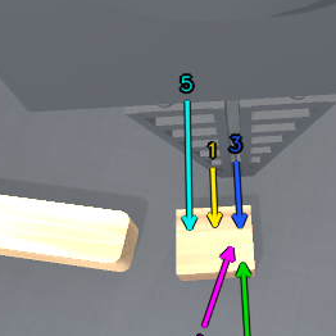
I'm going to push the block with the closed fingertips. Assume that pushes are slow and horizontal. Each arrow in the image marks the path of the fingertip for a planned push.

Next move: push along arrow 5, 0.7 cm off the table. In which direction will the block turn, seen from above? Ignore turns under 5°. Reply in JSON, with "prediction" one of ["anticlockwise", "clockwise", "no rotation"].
{"prediction": "anticlockwise"}
